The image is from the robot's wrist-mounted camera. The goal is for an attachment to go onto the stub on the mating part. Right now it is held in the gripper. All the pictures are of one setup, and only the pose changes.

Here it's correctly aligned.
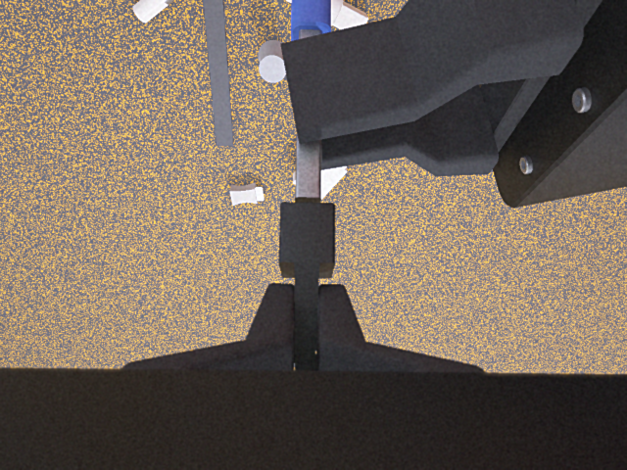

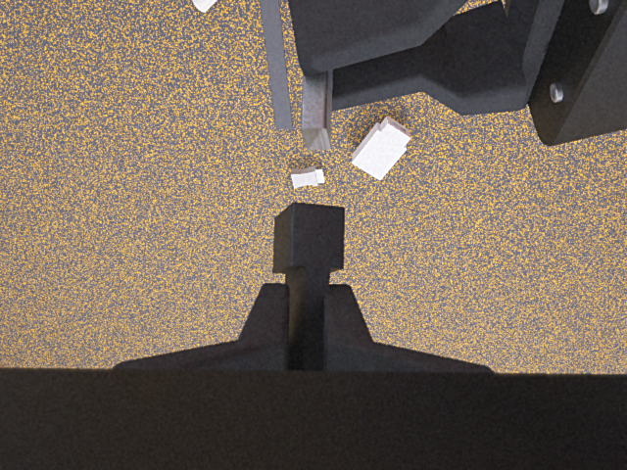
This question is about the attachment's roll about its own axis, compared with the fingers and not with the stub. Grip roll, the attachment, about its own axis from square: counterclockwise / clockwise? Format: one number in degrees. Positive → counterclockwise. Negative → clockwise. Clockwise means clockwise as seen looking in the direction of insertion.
-16
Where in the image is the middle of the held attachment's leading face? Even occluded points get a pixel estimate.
(308, 212)
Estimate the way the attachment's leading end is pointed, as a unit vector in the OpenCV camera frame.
[0.02, -0.99, 0.15]

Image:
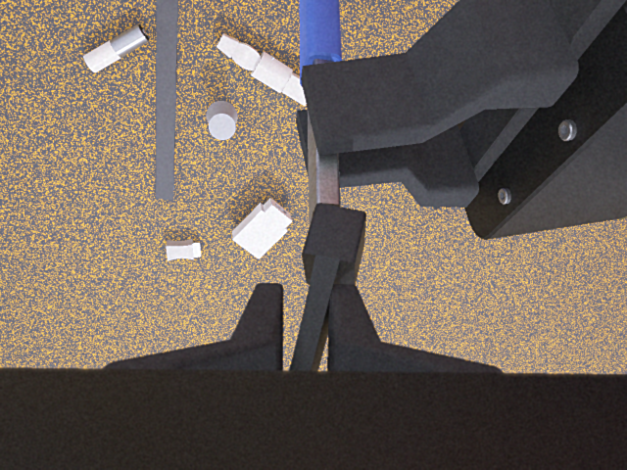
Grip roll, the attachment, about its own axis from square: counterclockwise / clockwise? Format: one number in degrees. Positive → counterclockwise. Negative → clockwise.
4
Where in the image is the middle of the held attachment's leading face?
(341, 225)
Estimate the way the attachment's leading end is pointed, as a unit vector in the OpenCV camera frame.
[0.23, -0.86, 0.44]

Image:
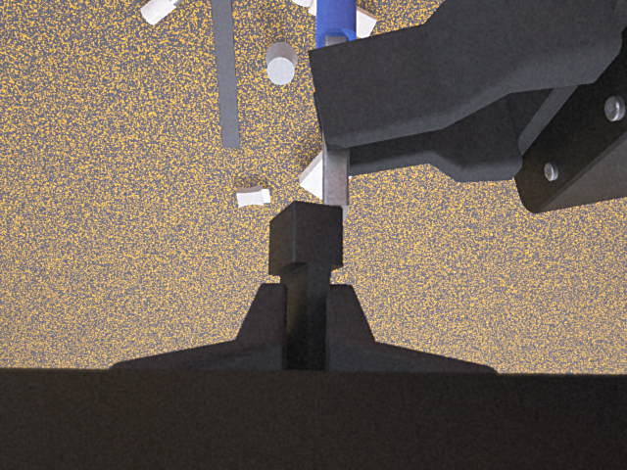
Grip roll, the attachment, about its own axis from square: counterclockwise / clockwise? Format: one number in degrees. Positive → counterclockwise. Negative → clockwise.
-22
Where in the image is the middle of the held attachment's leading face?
(304, 213)
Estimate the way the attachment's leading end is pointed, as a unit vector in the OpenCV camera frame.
[0.00, -0.97, 0.24]

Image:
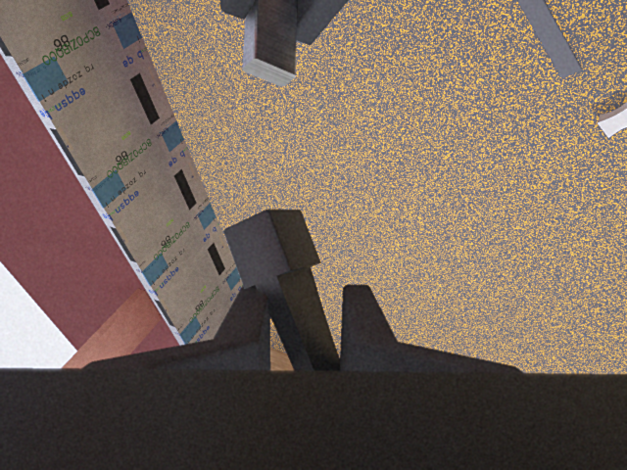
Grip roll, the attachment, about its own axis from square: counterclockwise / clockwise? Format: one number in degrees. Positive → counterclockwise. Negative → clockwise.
25
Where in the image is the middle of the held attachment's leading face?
(263, 219)
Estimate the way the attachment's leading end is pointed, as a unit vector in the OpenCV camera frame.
[-0.36, -0.93, 0.08]

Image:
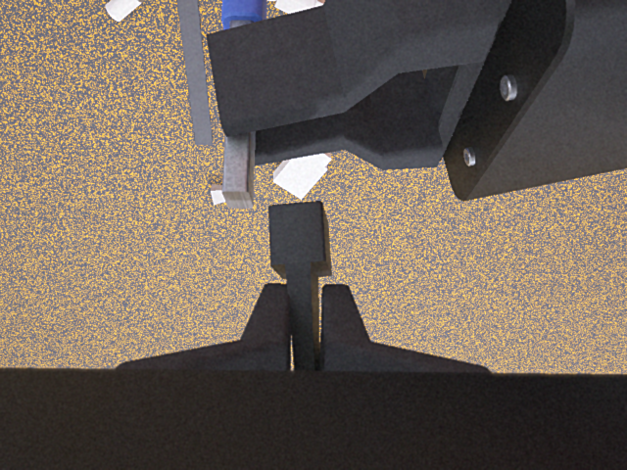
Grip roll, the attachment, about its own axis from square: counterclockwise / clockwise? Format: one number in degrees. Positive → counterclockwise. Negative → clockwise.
7
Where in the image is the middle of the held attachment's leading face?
(300, 214)
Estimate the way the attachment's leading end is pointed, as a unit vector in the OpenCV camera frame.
[-0.06, -0.97, 0.25]

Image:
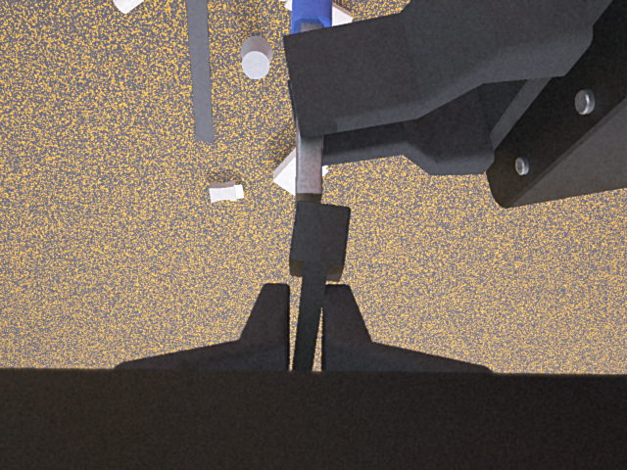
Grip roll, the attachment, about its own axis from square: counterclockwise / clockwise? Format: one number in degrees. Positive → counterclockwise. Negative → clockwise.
0
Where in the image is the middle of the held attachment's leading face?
(323, 215)
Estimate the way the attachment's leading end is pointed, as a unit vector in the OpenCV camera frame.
[0.13, -0.96, 0.27]

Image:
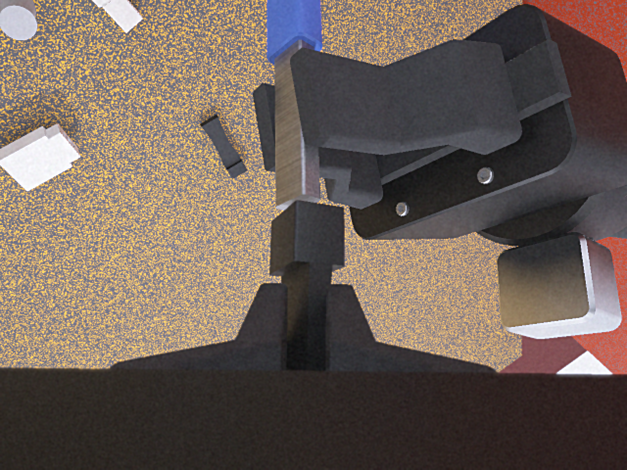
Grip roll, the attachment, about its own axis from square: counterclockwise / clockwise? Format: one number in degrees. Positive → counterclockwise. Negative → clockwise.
-22
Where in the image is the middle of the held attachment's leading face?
(306, 214)
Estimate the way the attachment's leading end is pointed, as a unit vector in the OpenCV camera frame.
[0.01, -0.97, 0.25]
